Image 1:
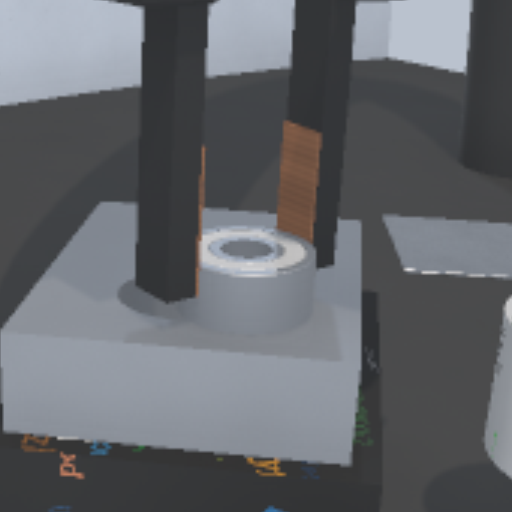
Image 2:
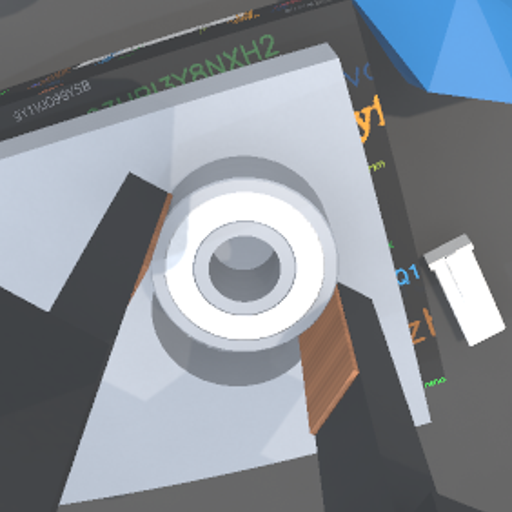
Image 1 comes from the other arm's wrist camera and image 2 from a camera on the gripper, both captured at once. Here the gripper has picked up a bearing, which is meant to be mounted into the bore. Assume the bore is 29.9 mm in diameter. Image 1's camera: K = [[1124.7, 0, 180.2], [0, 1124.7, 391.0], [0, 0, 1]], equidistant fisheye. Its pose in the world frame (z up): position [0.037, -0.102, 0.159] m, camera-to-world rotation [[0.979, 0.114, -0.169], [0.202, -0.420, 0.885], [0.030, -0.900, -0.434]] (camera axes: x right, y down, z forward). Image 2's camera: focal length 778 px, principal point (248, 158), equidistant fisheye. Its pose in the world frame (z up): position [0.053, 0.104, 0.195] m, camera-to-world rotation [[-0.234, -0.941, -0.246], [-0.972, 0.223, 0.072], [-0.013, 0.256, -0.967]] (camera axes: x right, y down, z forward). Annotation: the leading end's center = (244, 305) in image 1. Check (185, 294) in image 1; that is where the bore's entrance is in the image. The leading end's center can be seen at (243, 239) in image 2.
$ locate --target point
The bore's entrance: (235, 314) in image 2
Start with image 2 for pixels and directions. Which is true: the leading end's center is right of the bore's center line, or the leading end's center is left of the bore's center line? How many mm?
0.5 mm right

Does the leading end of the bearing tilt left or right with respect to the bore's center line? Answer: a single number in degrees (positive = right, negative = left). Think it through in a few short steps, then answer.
Leading end at (243, 239)
10 mm back along its center line: (244, 262)
If it were straight, that would be at (242, 262)
The difference has a component of 2.2 px right
At about 6.4 px/mm, that's 2.2 / 6.4 = 0.3 mm
Its back end leans asin(0.3 / 10) = 2° that way, so its leading end points left
Answer: -2

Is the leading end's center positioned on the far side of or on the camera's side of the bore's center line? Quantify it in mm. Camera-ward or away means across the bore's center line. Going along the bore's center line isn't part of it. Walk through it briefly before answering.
Image 2: leading end at (243, 239), bore at (235, 314)
Image 1: leading end at (244, 305), bore at (185, 294)
Let g be the gap along the axis, d the offset away from image 2's camera, and s the offset to the right in image 2
s ≈ 0.5 mm
In image 2 it looks -12.5 mm out along the axis: 0.44 g + 0.9 d = -12.5
In image 1 it looks -1.9 mm out along the axis: 0.93 g + 0.16 d - 0.31 s = -1.9
Solving: g = 0.6 mm, d = -14.2 mm
Answer: 14.2 mm to the camera's side
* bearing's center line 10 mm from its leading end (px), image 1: (246, 261)
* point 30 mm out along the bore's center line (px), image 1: (190, 160)
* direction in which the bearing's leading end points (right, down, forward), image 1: [-0.01, 0.89, 0.46]
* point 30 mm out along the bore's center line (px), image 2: (230, 407)
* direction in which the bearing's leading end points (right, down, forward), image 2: [-0.02, -0.26, 0.97]
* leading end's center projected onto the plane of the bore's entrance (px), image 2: (243, 238)
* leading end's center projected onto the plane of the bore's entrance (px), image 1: (244, 308)
